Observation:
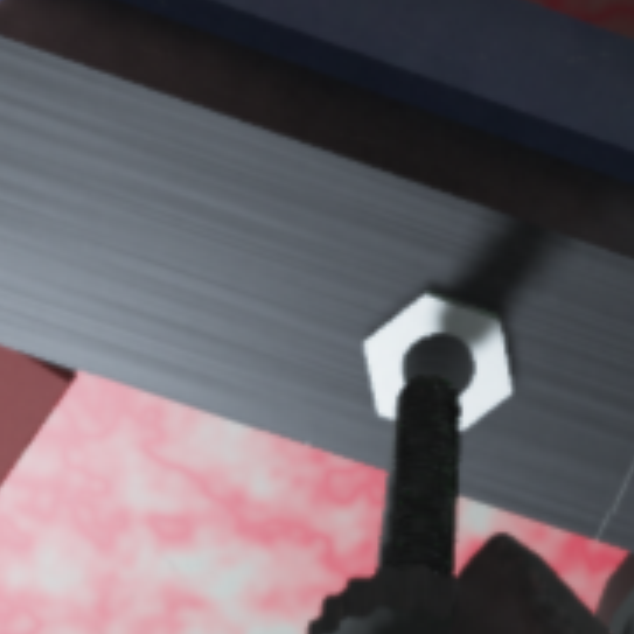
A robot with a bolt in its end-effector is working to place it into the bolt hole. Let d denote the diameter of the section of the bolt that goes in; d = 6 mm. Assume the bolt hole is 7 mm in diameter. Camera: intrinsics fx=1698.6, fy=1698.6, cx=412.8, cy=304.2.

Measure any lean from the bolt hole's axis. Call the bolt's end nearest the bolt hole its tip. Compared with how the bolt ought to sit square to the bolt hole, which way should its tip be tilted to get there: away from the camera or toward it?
Away from the camera

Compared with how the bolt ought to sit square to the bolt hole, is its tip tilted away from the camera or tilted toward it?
Toward it

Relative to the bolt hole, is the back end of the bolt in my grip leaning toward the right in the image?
No

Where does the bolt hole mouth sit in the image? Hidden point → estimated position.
(438, 367)

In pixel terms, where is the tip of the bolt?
(428, 402)

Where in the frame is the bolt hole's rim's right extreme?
(476, 366)

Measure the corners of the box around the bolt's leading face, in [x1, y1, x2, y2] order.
[396, 373, 461, 430]

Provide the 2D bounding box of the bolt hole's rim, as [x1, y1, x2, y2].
[400, 332, 476, 402]

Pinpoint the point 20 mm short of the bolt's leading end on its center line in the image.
(419, 521)

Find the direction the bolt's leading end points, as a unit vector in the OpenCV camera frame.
[0.05, -0.41, 0.91]

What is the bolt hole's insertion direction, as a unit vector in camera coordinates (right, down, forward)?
[0.00, -0.35, 0.94]

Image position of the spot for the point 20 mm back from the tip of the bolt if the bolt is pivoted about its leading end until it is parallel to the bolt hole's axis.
(430, 506)

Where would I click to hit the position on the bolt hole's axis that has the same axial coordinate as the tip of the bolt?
(439, 399)

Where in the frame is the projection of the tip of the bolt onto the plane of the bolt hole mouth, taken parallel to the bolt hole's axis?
(428, 370)
